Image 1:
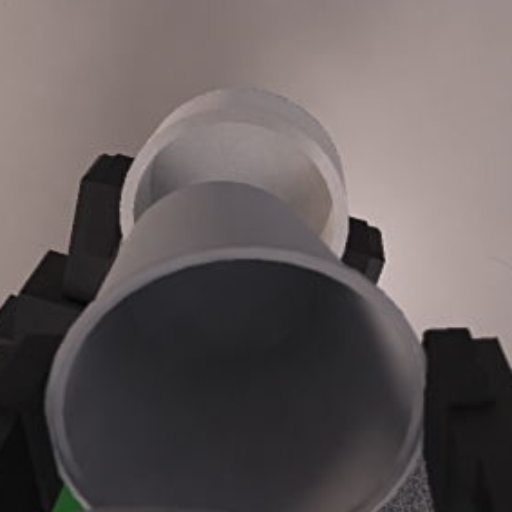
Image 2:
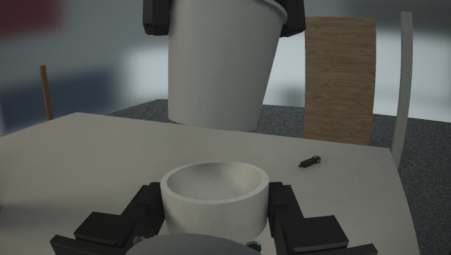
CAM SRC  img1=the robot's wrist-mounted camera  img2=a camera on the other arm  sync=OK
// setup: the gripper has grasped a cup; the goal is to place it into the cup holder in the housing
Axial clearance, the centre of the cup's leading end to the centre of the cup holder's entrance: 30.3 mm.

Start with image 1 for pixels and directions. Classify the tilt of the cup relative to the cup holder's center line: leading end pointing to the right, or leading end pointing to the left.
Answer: Left

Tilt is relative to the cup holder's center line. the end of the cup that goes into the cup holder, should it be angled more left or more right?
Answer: right

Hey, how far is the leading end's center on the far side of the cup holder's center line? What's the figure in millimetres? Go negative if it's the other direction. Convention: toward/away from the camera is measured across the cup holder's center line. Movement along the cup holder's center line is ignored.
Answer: 1.4

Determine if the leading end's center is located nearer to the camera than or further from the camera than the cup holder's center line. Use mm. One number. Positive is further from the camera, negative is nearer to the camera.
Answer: 1.4

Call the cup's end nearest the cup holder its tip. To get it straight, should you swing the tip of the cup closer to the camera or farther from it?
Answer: closer

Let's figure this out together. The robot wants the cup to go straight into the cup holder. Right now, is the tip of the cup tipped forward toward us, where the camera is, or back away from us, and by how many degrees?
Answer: Back away from us, 3 degrees.
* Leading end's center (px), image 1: (219, 277)
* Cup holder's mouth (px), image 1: (232, 221)
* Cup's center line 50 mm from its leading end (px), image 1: (238, 404)
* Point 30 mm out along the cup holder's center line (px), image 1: (219, 270)
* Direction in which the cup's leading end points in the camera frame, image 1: [-0.13, -0.25, 0.96]
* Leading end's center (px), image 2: (212, 121)
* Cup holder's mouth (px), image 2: (214, 177)
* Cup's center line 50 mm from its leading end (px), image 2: (225, 22)
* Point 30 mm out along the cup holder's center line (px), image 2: (211, 122)
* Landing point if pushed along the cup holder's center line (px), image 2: (214, 179)
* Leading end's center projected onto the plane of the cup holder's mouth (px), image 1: (232, 226)

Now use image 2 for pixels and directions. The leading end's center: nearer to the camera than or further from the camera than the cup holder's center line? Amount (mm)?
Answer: Nearer, 1.4 mm

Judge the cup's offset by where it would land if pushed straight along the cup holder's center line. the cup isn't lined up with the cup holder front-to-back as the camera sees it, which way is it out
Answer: forward, toward the camera
